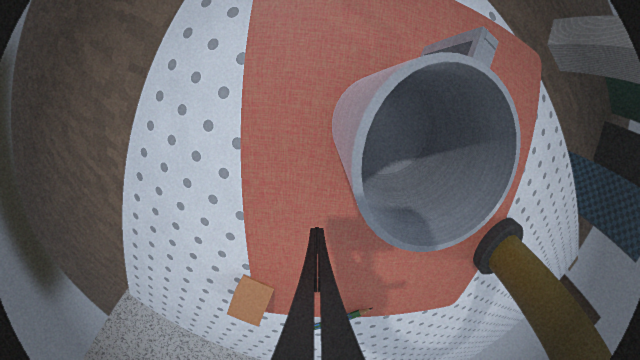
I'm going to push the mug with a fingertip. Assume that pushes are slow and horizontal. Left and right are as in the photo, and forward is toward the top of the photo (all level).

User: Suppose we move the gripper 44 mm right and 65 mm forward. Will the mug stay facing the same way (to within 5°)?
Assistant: No

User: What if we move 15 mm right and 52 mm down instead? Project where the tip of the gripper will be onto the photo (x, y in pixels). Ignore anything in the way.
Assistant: [334, 195]

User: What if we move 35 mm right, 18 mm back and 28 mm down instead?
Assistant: [362, 229]

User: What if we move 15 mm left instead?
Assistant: [292, 233]

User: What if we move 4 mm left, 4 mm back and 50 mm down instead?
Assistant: [311, 201]

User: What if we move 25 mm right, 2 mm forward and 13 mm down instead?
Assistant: [354, 219]

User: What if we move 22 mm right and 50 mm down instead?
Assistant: [343, 197]

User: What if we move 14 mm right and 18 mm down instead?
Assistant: [337, 218]

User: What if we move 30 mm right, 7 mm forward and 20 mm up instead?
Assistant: [373, 243]
